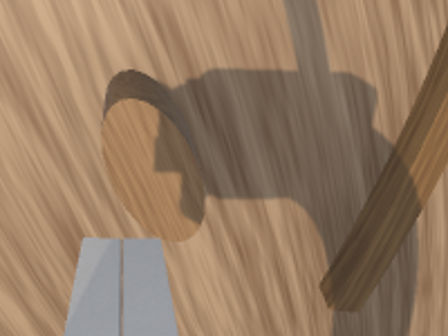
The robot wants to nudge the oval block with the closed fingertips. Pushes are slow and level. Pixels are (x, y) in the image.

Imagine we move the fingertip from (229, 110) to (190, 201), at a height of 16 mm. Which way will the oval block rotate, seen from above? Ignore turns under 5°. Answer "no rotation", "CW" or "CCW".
CW
